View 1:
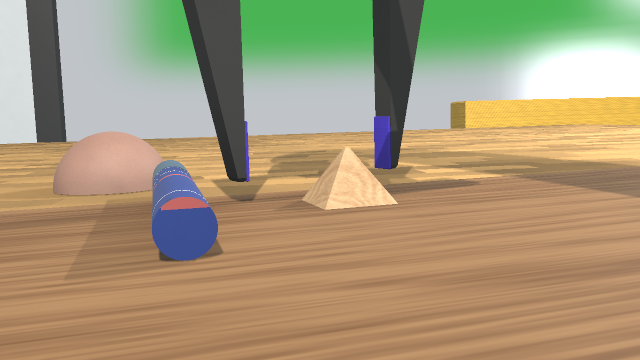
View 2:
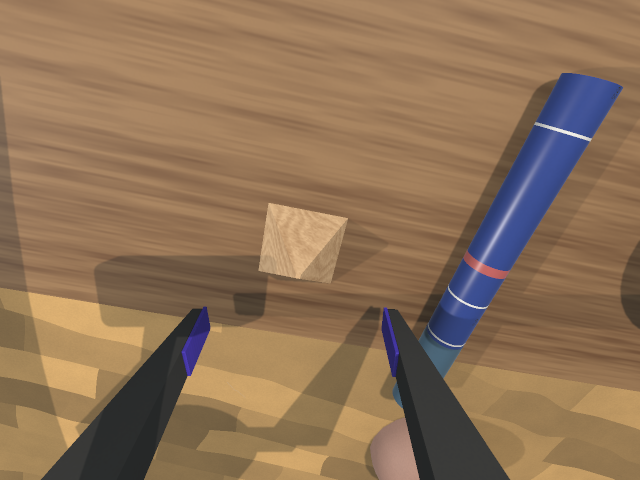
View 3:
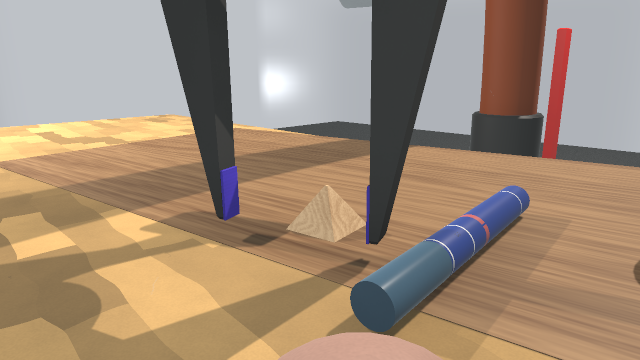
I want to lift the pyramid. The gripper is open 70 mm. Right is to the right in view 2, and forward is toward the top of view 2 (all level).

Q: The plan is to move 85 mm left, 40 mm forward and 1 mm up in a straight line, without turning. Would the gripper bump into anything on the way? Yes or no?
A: Yes
